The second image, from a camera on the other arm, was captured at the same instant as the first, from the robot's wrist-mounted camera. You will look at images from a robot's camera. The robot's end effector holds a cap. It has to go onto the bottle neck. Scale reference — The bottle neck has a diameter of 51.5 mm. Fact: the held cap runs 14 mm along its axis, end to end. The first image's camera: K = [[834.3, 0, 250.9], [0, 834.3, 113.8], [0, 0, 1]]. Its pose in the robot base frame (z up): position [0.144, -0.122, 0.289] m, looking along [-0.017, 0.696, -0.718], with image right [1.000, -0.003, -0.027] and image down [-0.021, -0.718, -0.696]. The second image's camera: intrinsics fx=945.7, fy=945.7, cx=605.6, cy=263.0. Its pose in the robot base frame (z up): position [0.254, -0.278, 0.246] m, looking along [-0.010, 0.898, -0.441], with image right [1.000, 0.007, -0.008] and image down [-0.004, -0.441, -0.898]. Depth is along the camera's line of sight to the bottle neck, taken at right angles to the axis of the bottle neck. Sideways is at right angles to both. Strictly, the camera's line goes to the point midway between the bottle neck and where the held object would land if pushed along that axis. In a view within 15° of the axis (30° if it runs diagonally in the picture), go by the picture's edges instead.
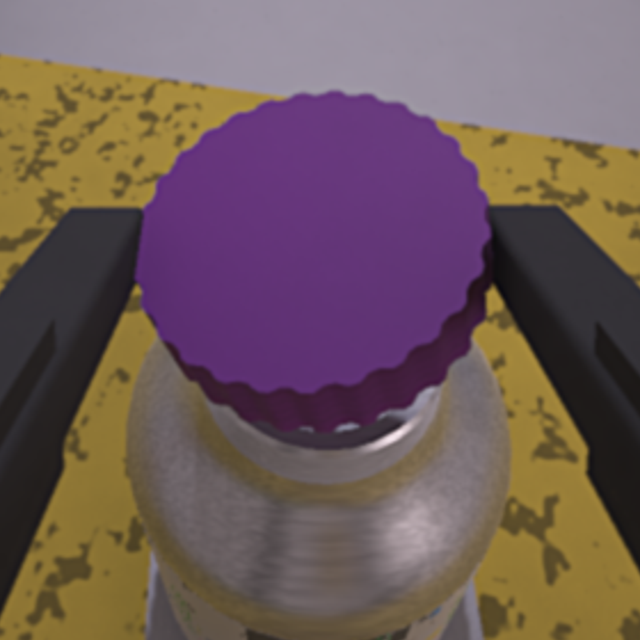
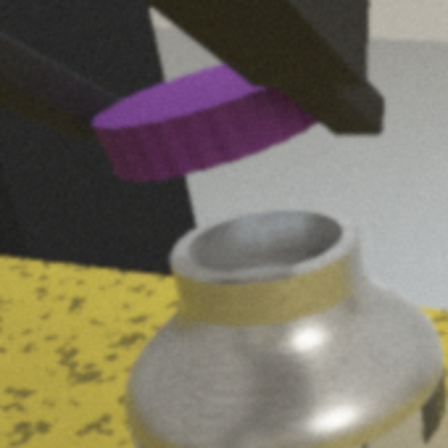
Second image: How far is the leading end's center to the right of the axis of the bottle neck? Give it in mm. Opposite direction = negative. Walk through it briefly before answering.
Leading end at (229, 135), bottle neck at (266, 239)
Gap along the axis ≈ 33.2 mm
Pushed straight on, it lands at (251, 249)
Its miss has a component of 17.1 px left
Scale that way ≈ 3.78 px/mm
Offset = 17.1 / 3.78 = 4.5 mm
=> -4.5

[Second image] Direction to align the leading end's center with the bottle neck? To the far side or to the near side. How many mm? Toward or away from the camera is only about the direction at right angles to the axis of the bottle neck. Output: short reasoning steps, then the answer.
The second image: leading end at (229, 135), bottle neck at (266, 239)
The first image: leading end at (319, 267), bottle neck at (322, 330)
Let g be the gap along the axis, d the offset away from the second image's camera, and s the offset to the right in the second image
s ≈ -4.5 mm
In the second image it looks 28.4 mm out along the axis: 0.92 g + 0.39 d = 28.4
In the first image it looks 10.4 mm out along the axis: 0.5 g + 0.76 d + 0.43 s = 10.4
Solving: g = 33.3 mm, d = -5.7 mm
=> far side, 5.7 mm

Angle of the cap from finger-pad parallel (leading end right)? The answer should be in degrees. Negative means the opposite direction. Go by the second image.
11

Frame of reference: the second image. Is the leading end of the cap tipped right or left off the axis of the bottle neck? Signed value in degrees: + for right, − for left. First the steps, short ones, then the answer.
Leading end at (229, 135)
10 mm back along its center line: (213, 99)
If it were straight, that would be at (222, 98)
The difference has a component of 8.3 px left
At about 4.15 px/mm, that's 8.3 / 4.15 = 2.0 mm
Its upper end leans asin(2.0 / 10) = 12° that way, so its leading end points right
=> 12
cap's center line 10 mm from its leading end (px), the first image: (307, 233)
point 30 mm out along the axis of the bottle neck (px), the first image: (327, 244)
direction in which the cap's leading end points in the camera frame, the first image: [0.24, 0.67, 0.70]
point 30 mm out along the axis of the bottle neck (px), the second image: (248, 138)
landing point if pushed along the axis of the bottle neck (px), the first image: (313, 361)

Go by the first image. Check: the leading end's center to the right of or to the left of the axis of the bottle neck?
left
